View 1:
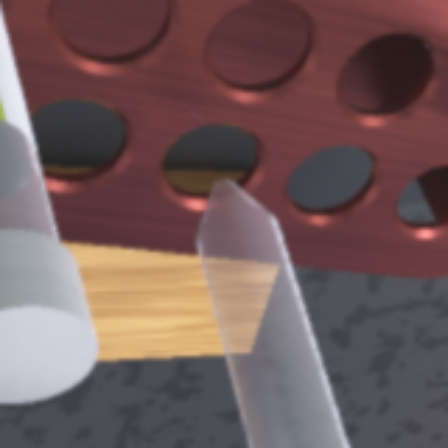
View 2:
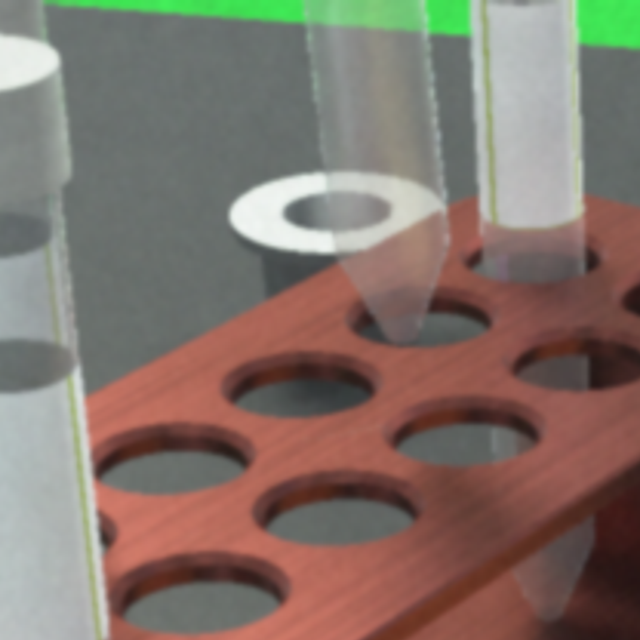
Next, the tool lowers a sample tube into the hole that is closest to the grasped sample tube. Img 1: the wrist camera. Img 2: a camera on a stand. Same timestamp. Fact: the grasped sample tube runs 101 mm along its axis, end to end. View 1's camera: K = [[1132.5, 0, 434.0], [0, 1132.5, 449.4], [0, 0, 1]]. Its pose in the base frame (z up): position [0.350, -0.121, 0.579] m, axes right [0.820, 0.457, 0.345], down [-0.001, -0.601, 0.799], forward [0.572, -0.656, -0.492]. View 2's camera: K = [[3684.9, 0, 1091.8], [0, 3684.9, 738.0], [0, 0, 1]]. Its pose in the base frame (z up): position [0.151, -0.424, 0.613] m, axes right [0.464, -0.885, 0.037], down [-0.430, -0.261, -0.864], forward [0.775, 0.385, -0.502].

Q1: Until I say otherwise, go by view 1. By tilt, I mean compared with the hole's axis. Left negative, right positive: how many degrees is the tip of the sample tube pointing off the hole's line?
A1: 3°
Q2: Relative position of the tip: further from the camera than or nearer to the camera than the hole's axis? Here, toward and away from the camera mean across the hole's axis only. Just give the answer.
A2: nearer
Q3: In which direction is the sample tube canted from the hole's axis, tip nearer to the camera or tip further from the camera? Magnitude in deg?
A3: further, 2°
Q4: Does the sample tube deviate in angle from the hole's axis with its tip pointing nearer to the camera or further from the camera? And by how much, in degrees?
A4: further, 2°
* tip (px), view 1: [223, 186]
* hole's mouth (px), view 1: [213, 167]
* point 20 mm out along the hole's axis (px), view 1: [249, 266]
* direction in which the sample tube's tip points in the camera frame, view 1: [-0.29, -0.79, 0.53]
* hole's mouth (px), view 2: [465, 429]
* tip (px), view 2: [402, 337]
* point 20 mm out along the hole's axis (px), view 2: [455, 241]
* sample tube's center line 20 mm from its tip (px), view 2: [380, 148]
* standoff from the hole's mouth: 9.9 mm
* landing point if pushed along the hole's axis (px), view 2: [408, 428]
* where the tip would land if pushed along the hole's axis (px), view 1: [205, 138]
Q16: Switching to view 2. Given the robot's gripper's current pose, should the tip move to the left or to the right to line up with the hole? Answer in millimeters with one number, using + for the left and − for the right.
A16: -5.6
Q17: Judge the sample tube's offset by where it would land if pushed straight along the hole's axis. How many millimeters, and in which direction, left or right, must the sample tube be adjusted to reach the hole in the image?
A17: 5.6 mm, right
